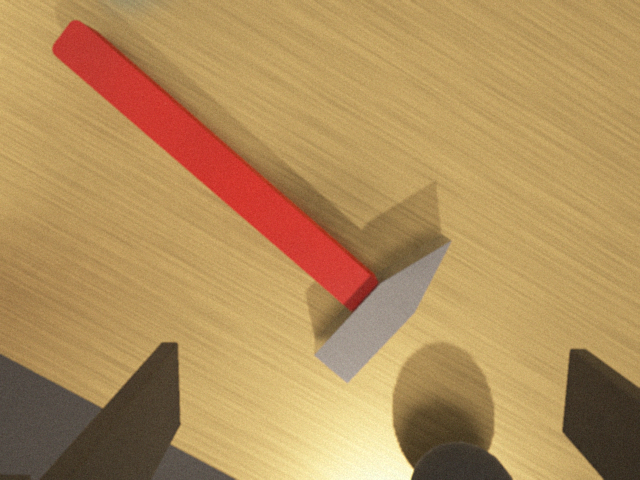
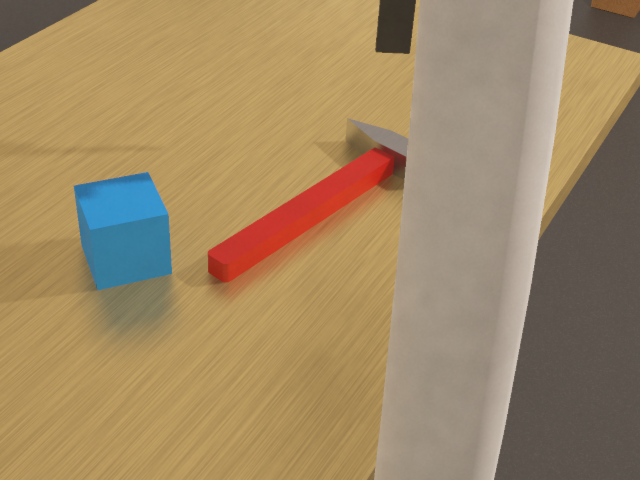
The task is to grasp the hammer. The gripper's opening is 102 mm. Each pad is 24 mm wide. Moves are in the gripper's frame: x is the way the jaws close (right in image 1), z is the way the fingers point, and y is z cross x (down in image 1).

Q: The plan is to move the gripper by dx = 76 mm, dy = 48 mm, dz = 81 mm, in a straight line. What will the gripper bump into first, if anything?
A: Nothing

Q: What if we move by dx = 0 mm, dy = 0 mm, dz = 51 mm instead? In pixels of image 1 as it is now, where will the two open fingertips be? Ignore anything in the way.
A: (219, 322) and (498, 327)

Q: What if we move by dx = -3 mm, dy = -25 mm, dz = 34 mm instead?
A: (198, 265) and (513, 270)

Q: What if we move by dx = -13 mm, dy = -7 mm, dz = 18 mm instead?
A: (153, 334) and (493, 340)
